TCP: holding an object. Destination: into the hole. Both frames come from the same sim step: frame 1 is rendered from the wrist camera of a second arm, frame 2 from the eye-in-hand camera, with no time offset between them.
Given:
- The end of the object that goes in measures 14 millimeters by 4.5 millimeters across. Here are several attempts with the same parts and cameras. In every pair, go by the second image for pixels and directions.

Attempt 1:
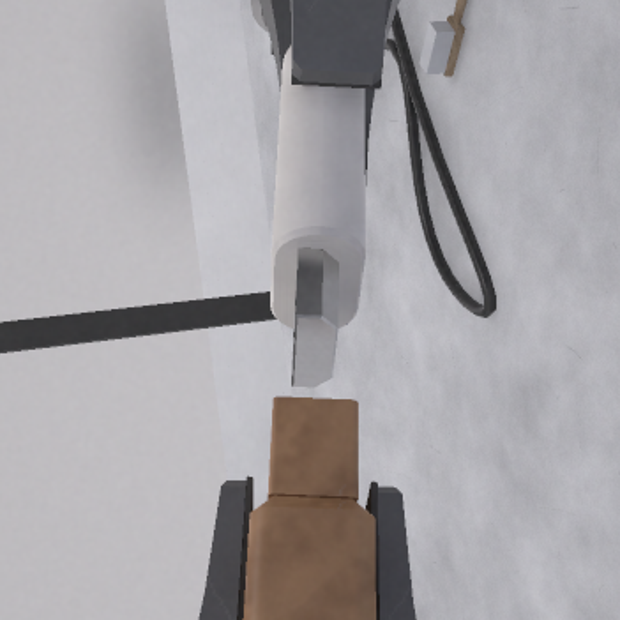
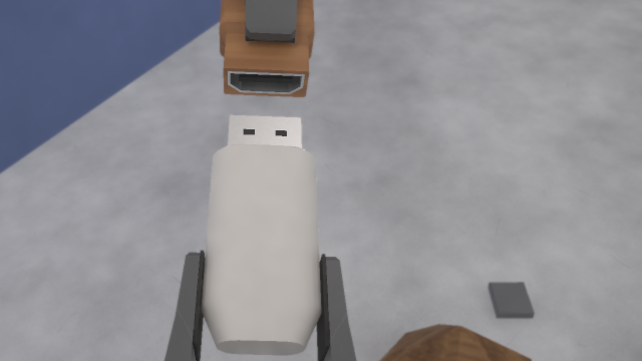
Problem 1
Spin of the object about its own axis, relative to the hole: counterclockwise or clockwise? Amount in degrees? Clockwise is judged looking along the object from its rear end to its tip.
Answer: 0.0°

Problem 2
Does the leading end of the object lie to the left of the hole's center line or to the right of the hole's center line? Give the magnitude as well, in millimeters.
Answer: 0.0 mm

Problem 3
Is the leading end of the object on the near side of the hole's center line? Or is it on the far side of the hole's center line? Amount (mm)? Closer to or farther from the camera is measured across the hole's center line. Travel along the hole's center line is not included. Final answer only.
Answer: 0.0 mm

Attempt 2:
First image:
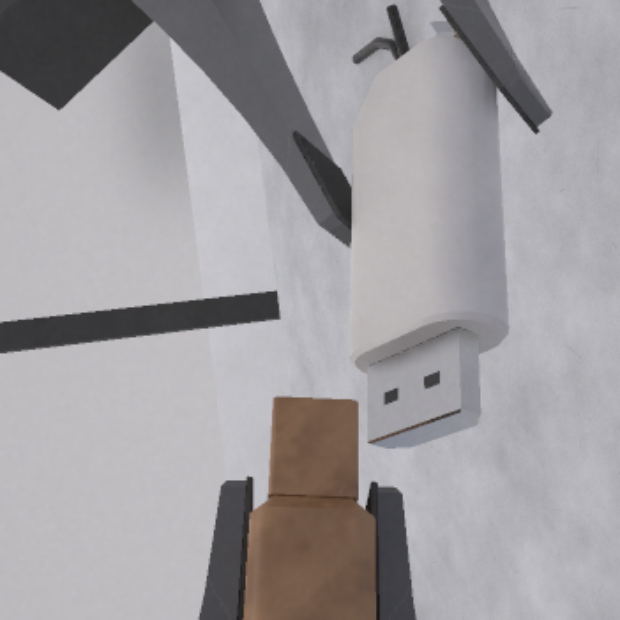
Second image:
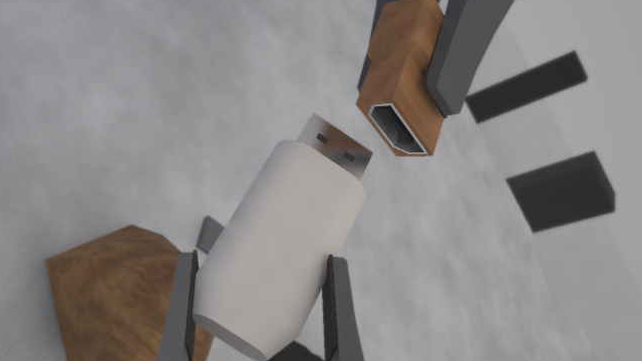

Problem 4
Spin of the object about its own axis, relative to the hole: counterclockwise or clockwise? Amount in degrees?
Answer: 34.9° counterclockwise

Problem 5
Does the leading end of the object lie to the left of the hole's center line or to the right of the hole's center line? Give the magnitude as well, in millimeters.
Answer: 9.6 mm left

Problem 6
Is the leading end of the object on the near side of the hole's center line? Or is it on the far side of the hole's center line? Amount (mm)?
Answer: 6.9 mm to the far side

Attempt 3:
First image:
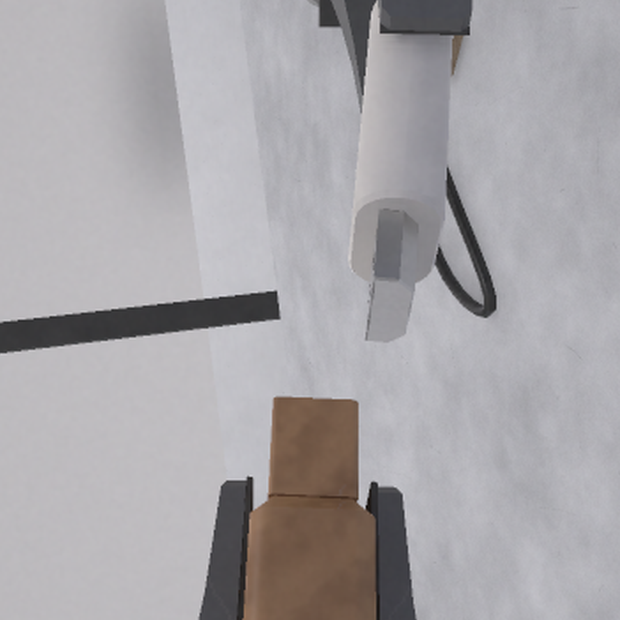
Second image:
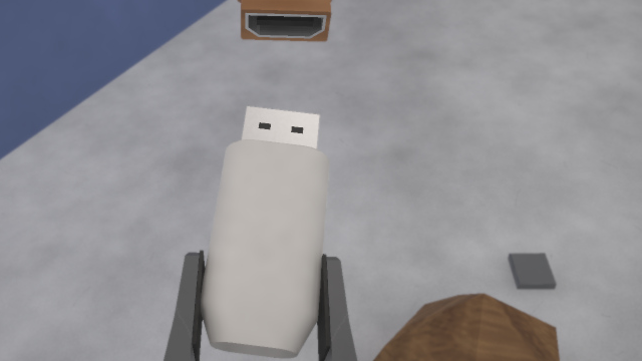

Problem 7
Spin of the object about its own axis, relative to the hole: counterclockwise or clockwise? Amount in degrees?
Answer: 1.1° clockwise

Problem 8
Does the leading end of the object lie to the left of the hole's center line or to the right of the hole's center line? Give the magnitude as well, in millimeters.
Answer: 0.6 mm left

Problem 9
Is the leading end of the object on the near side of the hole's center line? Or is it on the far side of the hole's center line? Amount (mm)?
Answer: 8.1 mm to the far side

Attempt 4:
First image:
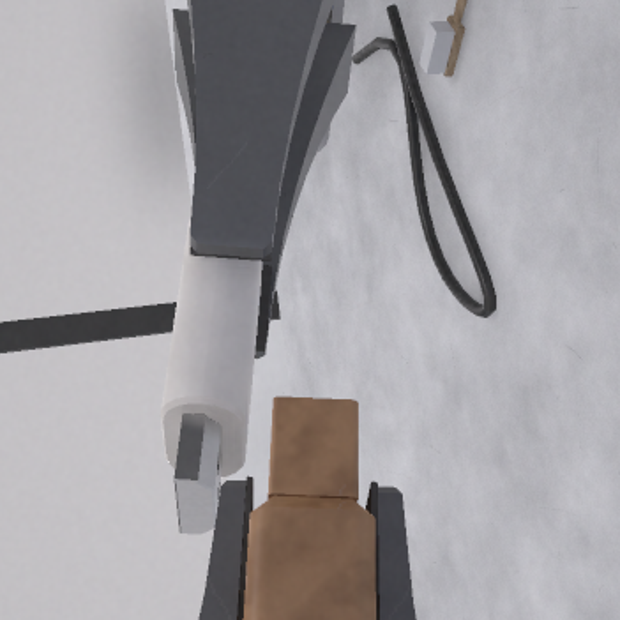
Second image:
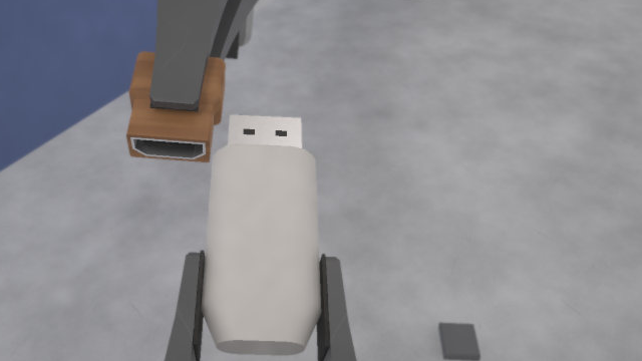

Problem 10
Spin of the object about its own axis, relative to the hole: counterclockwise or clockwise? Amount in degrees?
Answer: 0.7° counterclockwise

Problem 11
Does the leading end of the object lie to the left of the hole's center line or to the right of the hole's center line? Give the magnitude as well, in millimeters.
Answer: 19.0 mm right

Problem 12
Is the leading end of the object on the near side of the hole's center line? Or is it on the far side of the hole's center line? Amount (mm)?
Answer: 14.1 mm to the near side

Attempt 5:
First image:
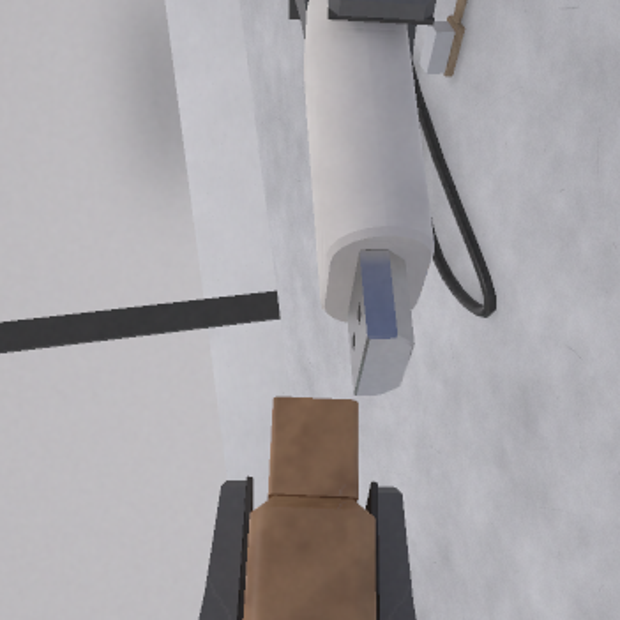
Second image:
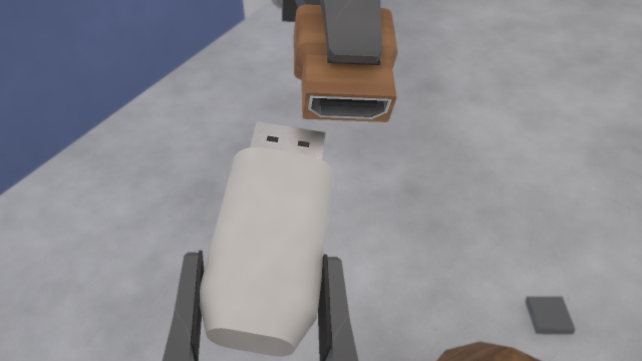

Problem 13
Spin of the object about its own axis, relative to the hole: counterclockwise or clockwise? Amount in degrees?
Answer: 0.0°

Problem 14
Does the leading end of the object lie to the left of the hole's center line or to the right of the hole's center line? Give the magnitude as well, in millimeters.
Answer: 11.8 mm left

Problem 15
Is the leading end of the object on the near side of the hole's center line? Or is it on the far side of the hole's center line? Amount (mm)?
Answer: 4.5 mm to the far side

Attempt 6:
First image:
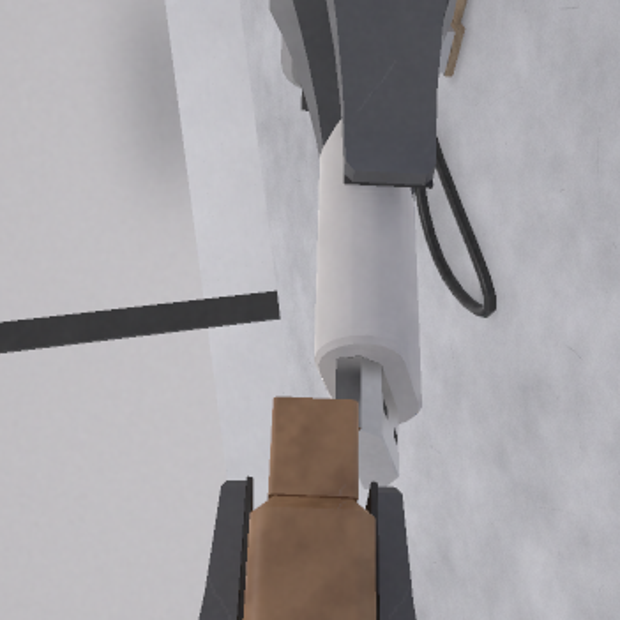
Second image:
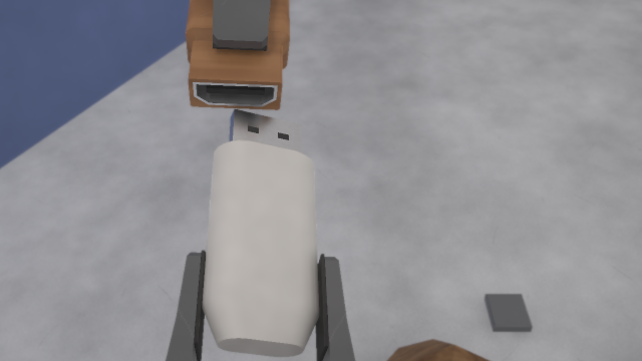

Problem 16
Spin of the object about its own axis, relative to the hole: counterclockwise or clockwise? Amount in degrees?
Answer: 16.7° clockwise

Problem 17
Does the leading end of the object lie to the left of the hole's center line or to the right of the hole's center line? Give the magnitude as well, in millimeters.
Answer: 6.0 mm right

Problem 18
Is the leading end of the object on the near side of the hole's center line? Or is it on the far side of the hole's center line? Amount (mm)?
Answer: 6.5 mm to the far side
